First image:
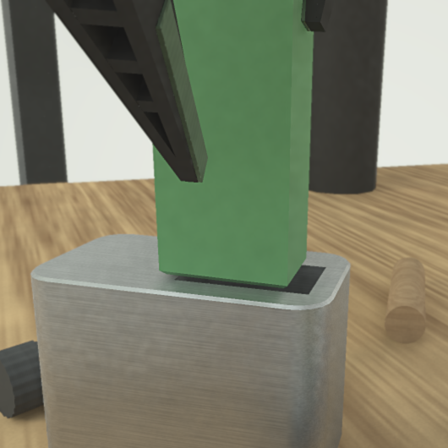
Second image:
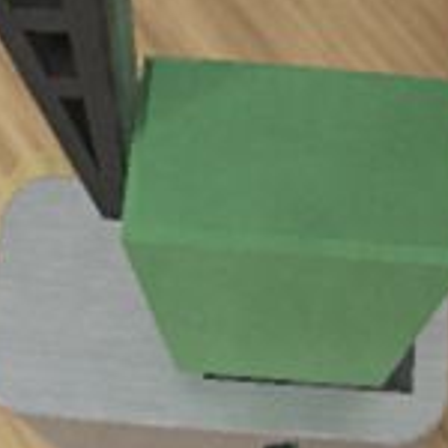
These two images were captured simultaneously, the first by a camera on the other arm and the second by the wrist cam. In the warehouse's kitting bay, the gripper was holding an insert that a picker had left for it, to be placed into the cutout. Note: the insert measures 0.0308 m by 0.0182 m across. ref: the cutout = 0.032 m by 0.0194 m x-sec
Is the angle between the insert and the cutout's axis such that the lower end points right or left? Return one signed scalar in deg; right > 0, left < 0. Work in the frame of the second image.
-1
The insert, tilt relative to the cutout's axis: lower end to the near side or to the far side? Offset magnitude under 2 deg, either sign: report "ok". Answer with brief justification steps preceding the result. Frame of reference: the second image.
If it were straight, the insert would be seen about 15° from end-on
It's seen about 12° from end-on
Its rear end leans 15 - 12 = 3° to the near side, so its lower end points to the far side
Answer: Far side
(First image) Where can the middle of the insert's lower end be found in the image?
(236, 268)
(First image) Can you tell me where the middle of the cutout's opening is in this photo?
(253, 273)
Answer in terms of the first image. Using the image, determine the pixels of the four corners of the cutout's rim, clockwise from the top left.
(173, 279), (207, 255), (326, 267), (308, 294)
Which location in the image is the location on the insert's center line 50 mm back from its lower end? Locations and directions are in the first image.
(233, 54)
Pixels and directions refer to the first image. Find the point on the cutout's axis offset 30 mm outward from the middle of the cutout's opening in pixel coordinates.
(254, 149)
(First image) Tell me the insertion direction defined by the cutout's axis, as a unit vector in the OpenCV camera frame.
[-0.04, 0.96, 0.26]
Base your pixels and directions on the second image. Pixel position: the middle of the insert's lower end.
(283, 321)
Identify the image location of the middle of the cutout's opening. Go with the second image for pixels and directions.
(312, 325)
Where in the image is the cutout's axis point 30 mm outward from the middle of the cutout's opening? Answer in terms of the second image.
(322, 263)
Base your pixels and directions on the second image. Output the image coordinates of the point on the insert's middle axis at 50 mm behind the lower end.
(294, 222)
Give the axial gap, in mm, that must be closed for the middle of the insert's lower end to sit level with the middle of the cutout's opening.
0.7 mm
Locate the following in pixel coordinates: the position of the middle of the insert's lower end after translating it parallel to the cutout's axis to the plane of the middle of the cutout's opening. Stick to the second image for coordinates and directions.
(283, 322)
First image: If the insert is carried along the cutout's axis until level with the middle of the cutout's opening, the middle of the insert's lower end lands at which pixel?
(236, 271)
